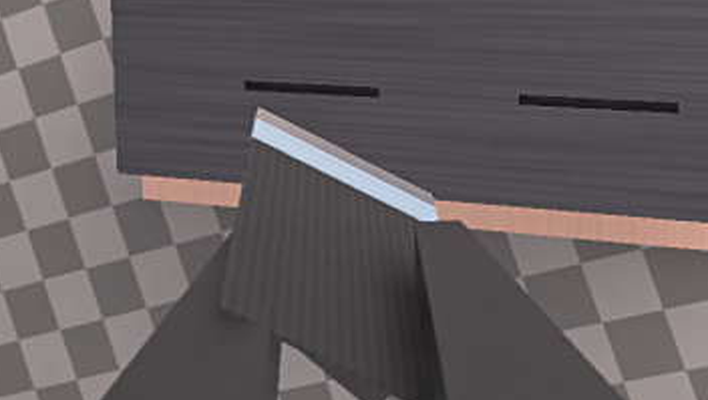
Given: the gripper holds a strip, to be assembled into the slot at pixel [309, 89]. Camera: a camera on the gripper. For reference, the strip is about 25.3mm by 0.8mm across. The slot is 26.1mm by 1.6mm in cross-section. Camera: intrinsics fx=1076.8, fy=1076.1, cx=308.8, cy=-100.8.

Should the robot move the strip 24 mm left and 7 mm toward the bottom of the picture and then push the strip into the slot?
Not yet. Tilt the strip's back end 17.6° left and 4.6° toward the top of the picture, pivoting on its tip. Roll it 29.9° counterclockwise, as seen from its back end. Then make that move, and slide it straight in.
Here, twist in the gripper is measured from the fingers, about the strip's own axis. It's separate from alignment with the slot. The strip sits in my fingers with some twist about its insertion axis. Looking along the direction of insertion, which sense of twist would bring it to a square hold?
Counterclockwise
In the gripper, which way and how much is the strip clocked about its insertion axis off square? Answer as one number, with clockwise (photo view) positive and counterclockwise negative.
29.9°
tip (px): (344, 153)
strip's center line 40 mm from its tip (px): (350, 318)
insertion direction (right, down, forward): [0.32, -0.07, 0.95]
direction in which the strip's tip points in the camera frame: [0.02, -0.15, 0.99]
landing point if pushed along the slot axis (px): (435, 62)
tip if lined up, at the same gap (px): (178, 185)
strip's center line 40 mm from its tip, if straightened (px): (221, 276)
